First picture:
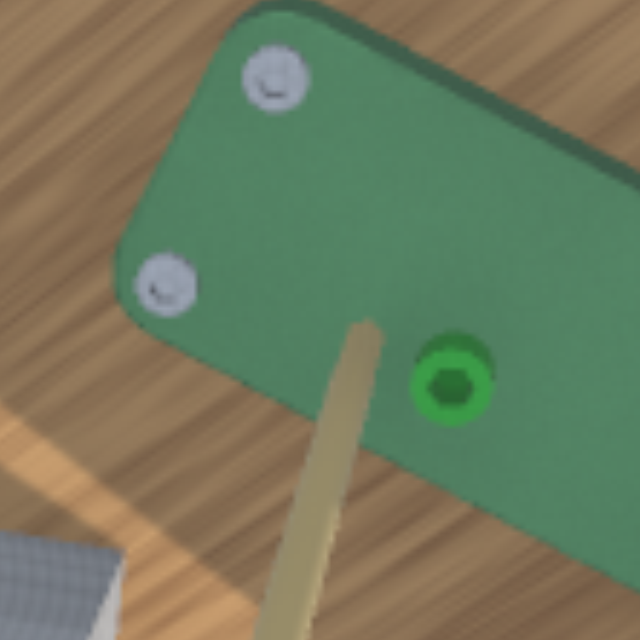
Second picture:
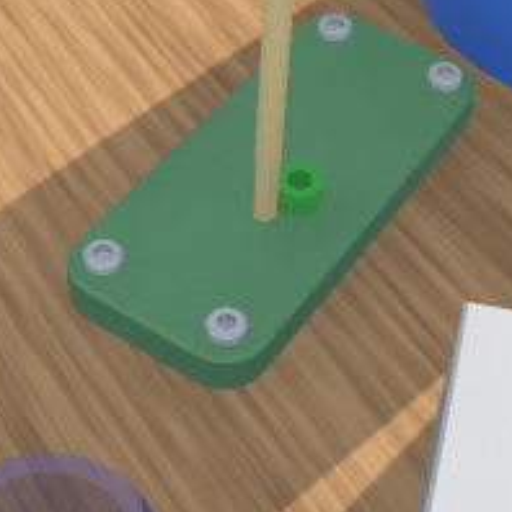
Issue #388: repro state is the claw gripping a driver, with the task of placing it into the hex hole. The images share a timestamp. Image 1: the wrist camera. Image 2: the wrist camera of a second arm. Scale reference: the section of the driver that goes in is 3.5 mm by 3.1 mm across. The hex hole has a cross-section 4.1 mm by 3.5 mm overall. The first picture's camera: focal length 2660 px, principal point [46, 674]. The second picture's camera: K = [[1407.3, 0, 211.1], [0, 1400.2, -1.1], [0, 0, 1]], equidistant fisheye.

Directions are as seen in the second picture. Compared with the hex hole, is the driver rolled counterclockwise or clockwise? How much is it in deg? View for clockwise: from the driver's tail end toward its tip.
Hard to tell from this view: somewhere between 5° clockwise and 28° counterclockwise. I'd look again from closer, or from another side.

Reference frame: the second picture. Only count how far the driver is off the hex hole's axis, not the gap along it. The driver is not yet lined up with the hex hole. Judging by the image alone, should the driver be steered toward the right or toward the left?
Toward the right

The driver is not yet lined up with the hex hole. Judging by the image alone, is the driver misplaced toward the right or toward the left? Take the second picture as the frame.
Toward the left

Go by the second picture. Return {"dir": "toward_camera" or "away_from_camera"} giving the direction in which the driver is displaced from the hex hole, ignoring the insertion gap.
{"dir": "toward_camera"}

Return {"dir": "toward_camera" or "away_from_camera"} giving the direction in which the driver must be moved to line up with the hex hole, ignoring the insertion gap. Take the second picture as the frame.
{"dir": "away_from_camera"}
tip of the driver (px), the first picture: [365, 337]
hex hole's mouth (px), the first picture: [451, 387]
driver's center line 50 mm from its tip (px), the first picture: [293, 587]
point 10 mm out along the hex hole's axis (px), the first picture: [442, 431]
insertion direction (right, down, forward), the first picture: [0.20, -0.45, 0.87]
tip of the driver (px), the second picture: [264, 213]
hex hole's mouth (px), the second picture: [299, 179]
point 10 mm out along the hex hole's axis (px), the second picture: [304, 129]
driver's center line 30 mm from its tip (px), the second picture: [275, 50]
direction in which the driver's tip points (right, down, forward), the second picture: [-0.02, 0.78, 0.63]
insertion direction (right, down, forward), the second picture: [-0.02, 0.78, 0.63]
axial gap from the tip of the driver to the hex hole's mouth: 0.2 mm
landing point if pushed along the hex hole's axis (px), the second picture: [263, 214]
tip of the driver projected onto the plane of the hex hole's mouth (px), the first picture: [365, 337]
